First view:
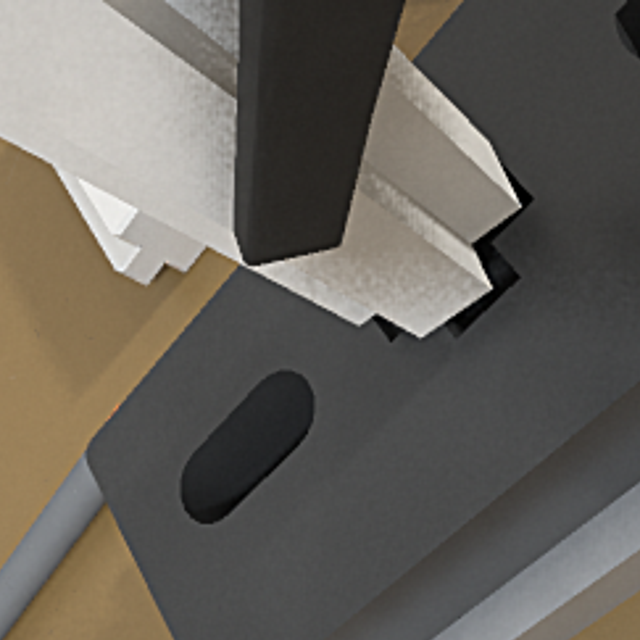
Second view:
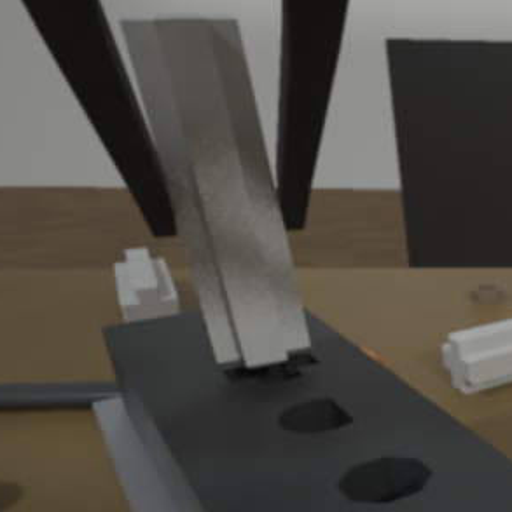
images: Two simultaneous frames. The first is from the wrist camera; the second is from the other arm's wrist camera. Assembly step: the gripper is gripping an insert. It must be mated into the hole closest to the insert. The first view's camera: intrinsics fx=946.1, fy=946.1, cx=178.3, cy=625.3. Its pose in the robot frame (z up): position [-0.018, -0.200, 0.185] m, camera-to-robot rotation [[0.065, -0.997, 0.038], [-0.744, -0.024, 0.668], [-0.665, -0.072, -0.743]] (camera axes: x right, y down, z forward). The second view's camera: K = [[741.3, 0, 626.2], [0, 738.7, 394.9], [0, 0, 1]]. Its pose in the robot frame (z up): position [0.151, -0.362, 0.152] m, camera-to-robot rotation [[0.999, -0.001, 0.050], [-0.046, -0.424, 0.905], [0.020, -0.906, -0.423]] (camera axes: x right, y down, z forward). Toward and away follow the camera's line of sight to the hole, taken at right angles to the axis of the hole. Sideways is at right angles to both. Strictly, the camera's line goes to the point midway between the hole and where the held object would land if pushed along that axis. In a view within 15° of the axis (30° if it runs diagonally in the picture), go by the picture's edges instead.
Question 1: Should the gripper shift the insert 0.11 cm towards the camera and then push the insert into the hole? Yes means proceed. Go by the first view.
No. That move goes the wrong way. Tilt the insert's tail end 2 degrees away from the camera, pivoting on its tip. Roll it 12 degrees counterclockwise, as seen from its tail end. Shift the insert 0.11 cm away from the camera. Then slide it straight in.
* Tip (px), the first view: x=424, y=240
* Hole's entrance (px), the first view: x=438, y=249
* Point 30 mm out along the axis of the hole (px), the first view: x=331, y=163
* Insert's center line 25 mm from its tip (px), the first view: x=334, y=174
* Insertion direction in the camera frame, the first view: [0.67, 0.07, 0.74]
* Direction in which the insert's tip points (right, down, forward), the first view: [0.66, 0.03, 0.75]
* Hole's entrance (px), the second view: x=271, y=366
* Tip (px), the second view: x=264, y=351
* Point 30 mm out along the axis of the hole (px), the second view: x=253, y=278
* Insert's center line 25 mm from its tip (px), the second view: x=245, y=277
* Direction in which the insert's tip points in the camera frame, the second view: [0.02, 0.90, 0.44]
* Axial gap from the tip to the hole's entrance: 0.56 cm
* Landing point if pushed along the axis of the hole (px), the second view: x=267, y=367
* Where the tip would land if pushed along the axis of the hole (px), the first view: x=442, y=254
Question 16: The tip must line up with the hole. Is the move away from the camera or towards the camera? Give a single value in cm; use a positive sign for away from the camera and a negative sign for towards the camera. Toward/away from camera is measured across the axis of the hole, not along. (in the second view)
0.02
